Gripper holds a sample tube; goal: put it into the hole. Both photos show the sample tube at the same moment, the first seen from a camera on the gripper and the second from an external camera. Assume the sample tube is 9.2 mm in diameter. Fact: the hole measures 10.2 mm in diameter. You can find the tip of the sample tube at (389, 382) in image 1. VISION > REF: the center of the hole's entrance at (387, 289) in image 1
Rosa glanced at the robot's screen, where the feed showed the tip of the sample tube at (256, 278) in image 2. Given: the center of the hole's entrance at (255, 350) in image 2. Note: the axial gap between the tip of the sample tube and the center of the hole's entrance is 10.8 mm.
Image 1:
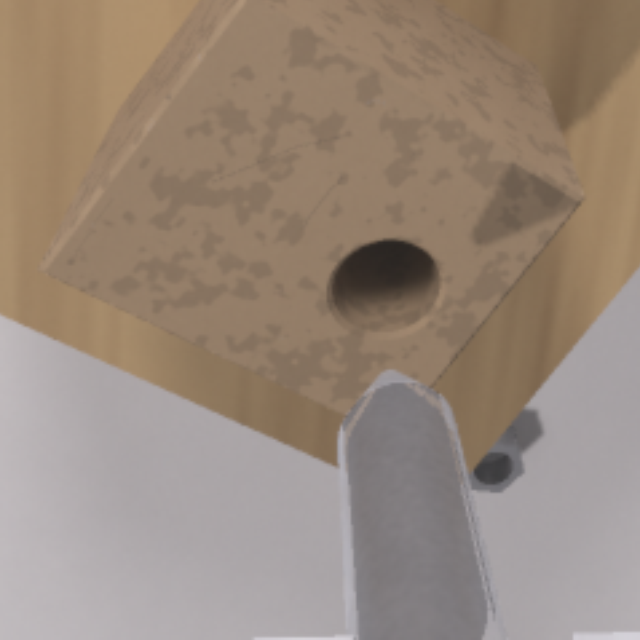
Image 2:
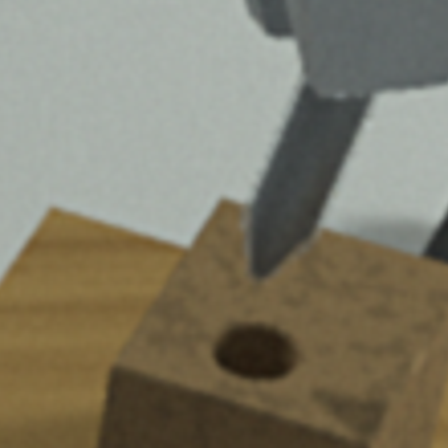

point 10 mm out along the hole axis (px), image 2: (268, 282)
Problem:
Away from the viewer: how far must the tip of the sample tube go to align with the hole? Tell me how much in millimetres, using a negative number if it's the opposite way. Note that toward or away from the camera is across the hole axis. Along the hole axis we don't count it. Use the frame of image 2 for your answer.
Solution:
+1
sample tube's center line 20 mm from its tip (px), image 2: (316, 141)
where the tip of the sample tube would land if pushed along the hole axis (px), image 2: (242, 352)
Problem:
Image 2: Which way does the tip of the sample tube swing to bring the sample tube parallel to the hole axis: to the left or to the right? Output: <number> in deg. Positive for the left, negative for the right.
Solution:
-11
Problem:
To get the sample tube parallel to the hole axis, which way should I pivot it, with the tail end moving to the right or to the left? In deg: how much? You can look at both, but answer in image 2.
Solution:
left, 11°
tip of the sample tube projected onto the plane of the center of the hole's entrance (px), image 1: (387, 304)
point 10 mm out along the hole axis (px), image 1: (388, 361)
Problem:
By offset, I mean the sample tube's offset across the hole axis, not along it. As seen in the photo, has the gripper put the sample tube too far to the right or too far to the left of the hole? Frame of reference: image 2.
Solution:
It has put it too far to the left.
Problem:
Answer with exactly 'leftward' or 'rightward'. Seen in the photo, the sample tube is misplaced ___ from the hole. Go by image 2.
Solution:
leftward
